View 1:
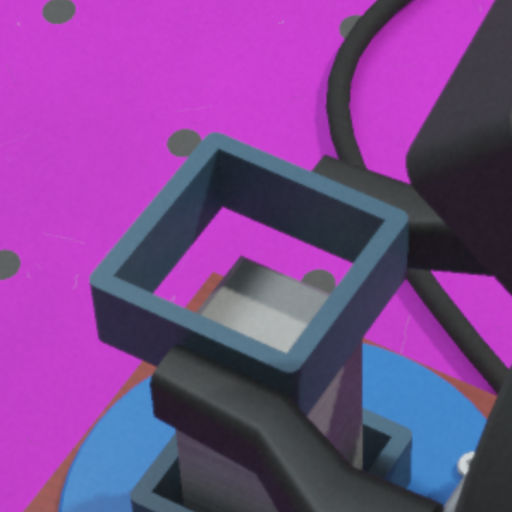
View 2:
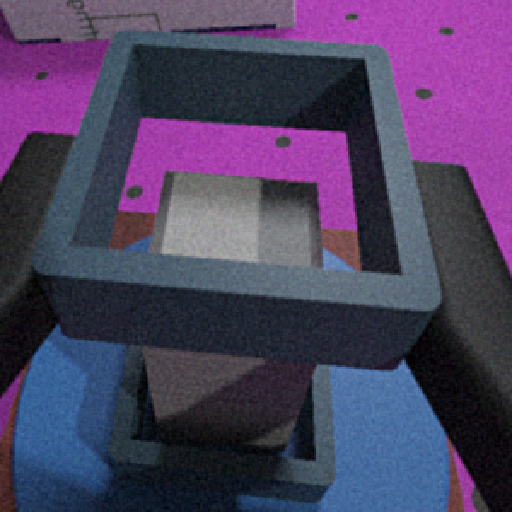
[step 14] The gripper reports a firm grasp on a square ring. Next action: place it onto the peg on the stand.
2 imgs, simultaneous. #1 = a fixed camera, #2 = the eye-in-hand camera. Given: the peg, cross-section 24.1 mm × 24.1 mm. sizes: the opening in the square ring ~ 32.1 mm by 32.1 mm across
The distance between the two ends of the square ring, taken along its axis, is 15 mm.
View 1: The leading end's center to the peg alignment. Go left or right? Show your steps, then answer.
Leading end at (255, 305), peg at (264, 321)
Gap along the axis ≈ 3.7 mm
Pushed straight on, it lands at (255, 319)
Its miss has a component of 8.6 px left
Scale that way ≈ 5.95 px/mm
Offset = 8.6 / 5.95 = 1.4 mm
Answer: Right
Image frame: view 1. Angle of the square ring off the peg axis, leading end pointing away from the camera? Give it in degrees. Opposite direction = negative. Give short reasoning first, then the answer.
If it were straight, the square ring would be seen about 39° from end-on
It's seen about 39° from end-on
Its tail end leans 39 - 39 = 0°
Answer: 0
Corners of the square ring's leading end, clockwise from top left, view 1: (216, 188), (411, 272), (296, 431), (93, 339)
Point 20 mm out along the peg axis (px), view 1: (260, 244)
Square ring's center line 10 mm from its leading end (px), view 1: (252, 267)
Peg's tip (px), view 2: (236, 235)
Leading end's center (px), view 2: (236, 210)
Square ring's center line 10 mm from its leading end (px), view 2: (239, 163)
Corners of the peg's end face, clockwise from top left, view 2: (175, 172), (307, 183), (312, 312), (153, 297)
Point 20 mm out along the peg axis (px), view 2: (244, 139)
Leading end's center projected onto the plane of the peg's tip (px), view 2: (235, 225)
